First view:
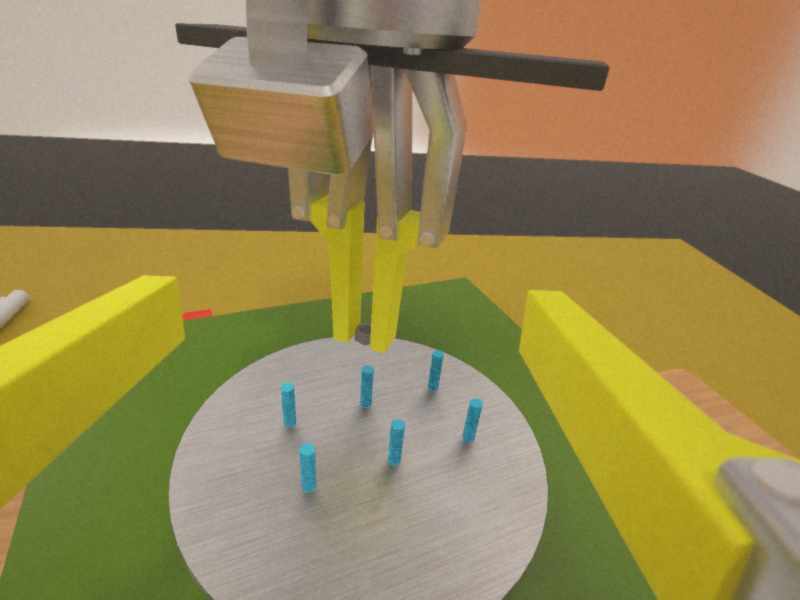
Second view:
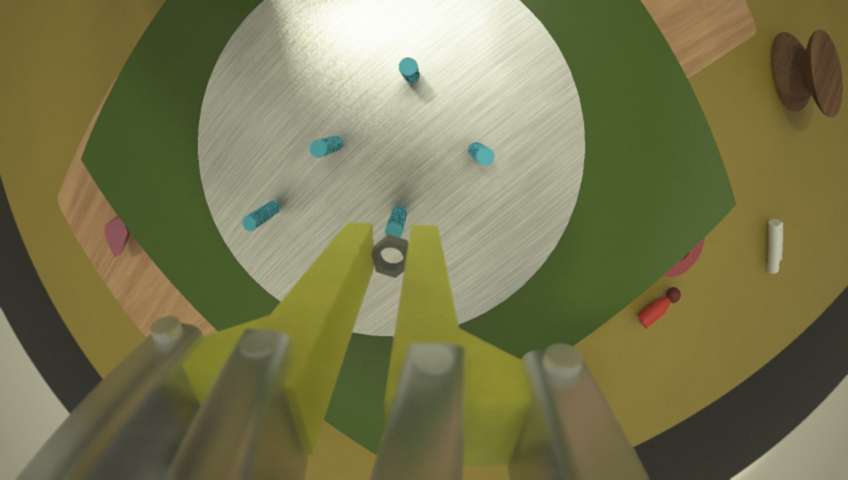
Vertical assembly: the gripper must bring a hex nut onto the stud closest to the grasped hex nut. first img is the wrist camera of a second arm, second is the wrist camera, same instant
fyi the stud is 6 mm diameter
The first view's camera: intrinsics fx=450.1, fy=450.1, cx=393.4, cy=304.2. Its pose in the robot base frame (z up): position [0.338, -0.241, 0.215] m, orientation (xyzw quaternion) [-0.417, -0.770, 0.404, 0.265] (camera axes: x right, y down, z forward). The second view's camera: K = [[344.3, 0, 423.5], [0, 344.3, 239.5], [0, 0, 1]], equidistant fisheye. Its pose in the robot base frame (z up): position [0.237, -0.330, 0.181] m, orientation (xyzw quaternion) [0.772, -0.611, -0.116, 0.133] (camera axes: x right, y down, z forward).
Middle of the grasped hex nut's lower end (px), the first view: (366, 338)
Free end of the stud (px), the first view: (367, 368)
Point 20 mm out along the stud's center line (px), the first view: (369, 334)
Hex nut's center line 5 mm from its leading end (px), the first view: (366, 329)
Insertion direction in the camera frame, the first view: [-0.07, 0.84, 0.53]
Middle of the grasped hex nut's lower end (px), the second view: (392, 252)
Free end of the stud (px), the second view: (393, 231)
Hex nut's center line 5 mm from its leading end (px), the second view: (390, 259)
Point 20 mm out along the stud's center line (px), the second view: (386, 255)
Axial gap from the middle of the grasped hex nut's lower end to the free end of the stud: 17.2 mm
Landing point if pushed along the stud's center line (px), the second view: (398, 231)
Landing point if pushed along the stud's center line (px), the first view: (364, 368)
